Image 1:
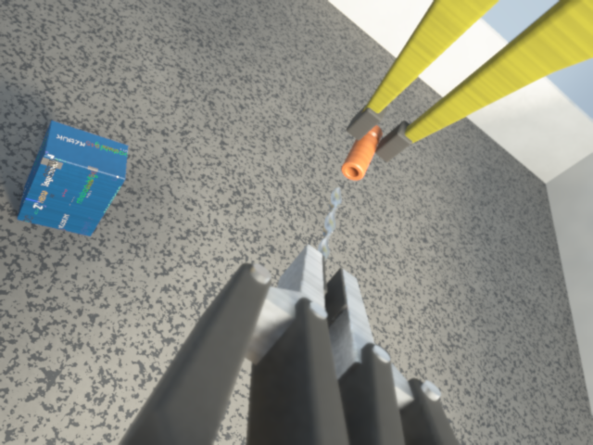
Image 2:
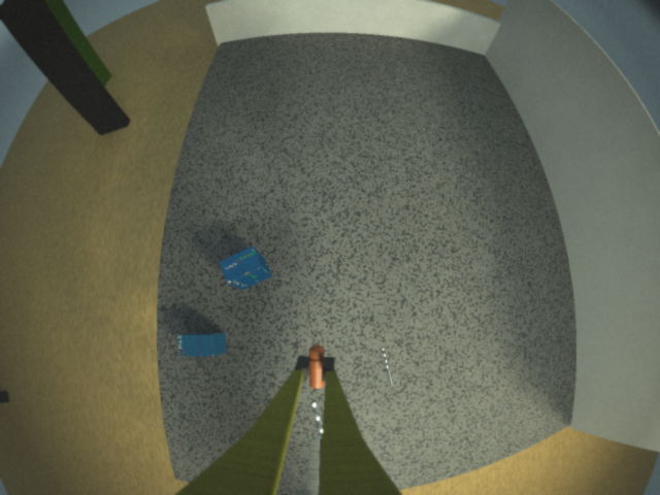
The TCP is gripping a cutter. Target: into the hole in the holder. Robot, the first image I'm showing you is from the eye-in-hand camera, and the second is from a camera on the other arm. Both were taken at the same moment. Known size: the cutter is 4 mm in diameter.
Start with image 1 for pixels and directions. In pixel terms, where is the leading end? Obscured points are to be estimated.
(338, 190)
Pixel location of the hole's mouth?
(352, 172)
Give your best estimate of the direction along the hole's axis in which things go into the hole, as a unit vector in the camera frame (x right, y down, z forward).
[0.39, -0.72, 0.57]
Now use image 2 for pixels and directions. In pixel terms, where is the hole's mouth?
(316, 385)
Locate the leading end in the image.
(313, 402)
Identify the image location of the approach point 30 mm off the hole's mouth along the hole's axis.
(316, 426)
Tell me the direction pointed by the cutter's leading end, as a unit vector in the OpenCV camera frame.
[-0.18, -0.98, 0.02]
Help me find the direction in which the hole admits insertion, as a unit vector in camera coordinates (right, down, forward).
[0.01, -1.00, 0.03]
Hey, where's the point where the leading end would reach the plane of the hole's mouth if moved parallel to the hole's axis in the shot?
(313, 385)
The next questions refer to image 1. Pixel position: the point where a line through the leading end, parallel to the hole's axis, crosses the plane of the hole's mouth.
(349, 168)
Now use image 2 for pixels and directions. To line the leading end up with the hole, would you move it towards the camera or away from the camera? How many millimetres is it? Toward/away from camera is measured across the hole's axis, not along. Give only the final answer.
0.5 mm away
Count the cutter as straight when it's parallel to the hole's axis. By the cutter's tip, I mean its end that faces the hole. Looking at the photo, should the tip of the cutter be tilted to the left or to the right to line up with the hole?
To the right.
